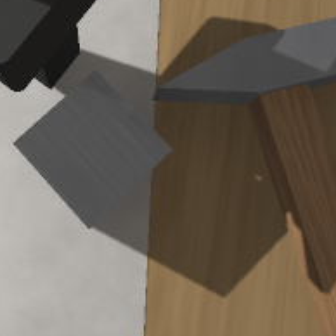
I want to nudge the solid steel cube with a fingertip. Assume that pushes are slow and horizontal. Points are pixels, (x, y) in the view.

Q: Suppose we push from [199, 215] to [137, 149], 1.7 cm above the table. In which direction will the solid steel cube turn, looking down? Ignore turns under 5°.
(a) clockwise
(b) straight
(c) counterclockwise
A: c
